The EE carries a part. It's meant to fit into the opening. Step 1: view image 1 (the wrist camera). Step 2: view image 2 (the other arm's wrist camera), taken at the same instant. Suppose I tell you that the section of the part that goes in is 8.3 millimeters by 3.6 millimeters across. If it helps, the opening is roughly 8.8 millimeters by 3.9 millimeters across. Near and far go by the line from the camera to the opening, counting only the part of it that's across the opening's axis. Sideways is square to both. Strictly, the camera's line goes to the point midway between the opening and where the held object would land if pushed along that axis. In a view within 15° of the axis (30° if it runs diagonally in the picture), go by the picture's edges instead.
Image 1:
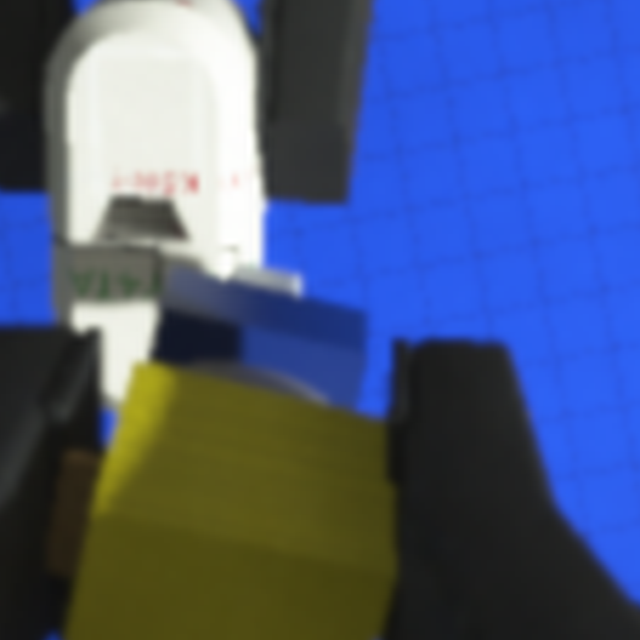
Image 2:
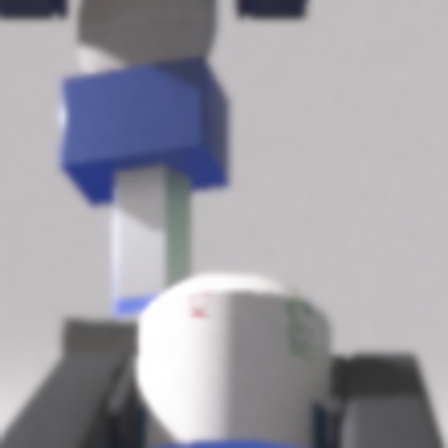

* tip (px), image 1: (263, 287)
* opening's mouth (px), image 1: (140, 218)
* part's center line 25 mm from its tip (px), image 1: (251, 391)
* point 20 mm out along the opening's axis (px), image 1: (107, 288)
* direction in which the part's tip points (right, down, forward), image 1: [-0.05, -0.38, 0.92]
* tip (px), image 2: (146, 303)
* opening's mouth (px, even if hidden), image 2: (250, 345)
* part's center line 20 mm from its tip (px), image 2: (146, 129)
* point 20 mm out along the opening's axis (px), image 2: (254, 162)
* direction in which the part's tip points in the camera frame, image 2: [0.04, 0.94, -0.33]
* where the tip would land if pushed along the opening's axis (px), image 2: (143, 359)
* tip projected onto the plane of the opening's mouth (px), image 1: (269, 266)

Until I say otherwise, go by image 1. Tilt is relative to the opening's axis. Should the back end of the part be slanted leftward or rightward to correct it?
It should be slanted leftward.

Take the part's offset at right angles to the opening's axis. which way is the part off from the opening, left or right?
right

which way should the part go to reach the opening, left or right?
left

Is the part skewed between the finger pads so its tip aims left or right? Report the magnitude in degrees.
2.4° left

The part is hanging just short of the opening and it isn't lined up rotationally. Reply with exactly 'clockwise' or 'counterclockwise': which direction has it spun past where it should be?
clockwise

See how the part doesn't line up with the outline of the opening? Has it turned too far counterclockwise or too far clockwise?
clockwise
